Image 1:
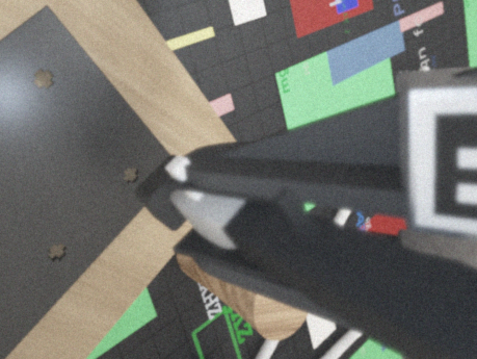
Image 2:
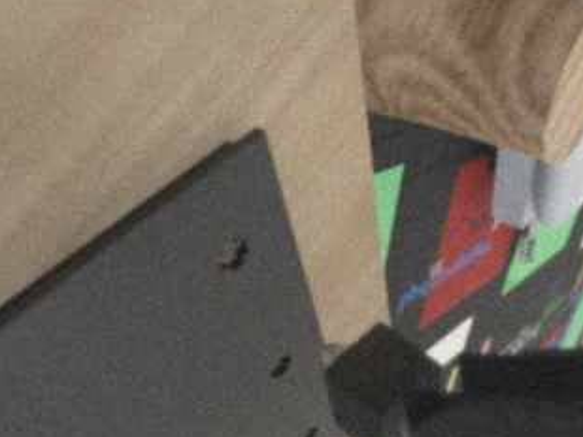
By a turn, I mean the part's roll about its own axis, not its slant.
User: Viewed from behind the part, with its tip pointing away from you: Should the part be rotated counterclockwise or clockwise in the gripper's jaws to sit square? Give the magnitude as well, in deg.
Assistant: Clockwise, 30°
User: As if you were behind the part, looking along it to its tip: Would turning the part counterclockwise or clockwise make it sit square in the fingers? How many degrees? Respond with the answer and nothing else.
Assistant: Clockwise, 30°
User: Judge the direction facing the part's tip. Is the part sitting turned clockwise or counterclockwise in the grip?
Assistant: Clockwise
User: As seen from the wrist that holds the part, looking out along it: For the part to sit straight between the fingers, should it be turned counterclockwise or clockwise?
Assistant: Clockwise
